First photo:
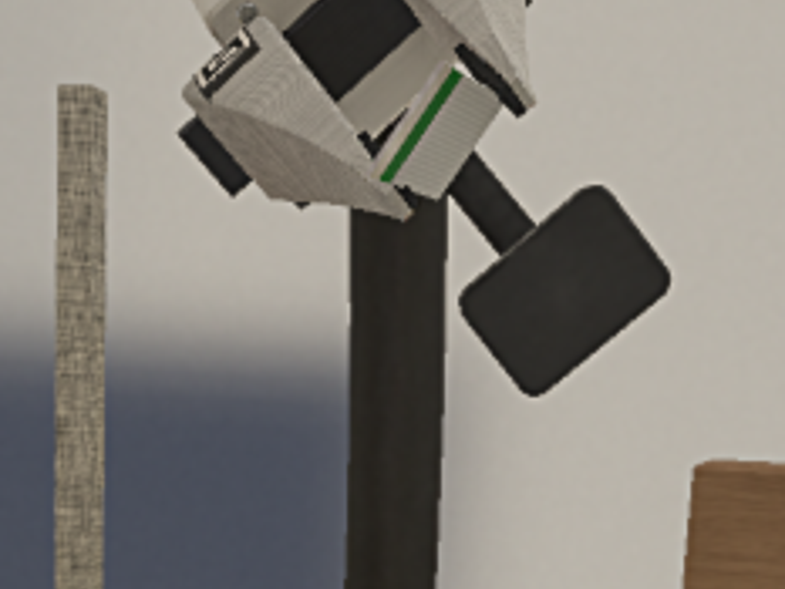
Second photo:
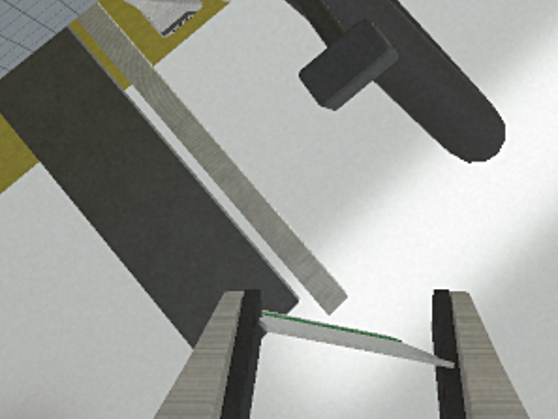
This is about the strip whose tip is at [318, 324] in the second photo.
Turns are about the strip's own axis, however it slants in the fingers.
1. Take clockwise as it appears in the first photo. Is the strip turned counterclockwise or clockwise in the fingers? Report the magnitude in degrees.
11 deg counterclockwise
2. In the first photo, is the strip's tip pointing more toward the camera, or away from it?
toward
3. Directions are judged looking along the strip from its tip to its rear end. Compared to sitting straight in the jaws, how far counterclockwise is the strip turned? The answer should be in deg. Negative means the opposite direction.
11
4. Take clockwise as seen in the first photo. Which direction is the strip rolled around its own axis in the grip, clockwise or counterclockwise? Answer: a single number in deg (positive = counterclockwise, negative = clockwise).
11
